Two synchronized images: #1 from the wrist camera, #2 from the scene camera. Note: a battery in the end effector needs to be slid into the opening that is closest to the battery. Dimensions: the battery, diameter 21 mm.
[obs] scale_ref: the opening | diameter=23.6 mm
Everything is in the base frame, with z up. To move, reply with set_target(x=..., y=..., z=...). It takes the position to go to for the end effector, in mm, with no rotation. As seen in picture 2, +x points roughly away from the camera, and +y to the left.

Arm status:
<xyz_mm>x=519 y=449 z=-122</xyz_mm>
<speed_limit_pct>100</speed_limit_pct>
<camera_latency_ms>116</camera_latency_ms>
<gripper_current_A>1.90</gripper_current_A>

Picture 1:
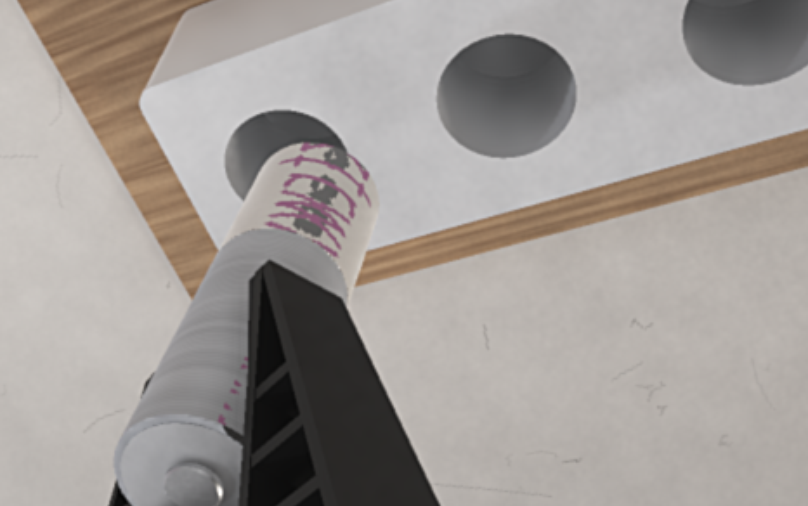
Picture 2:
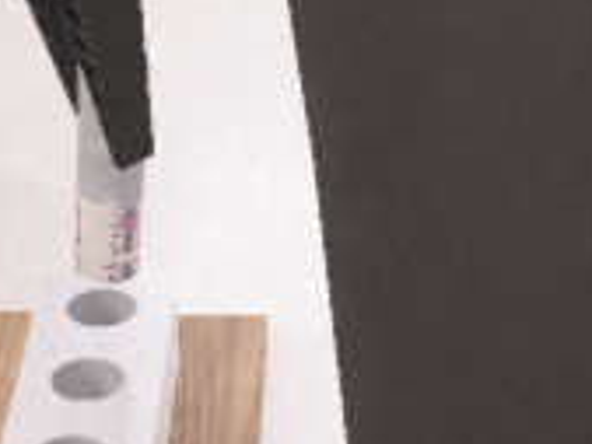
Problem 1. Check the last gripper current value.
1.90 A
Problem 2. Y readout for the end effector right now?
449 mm
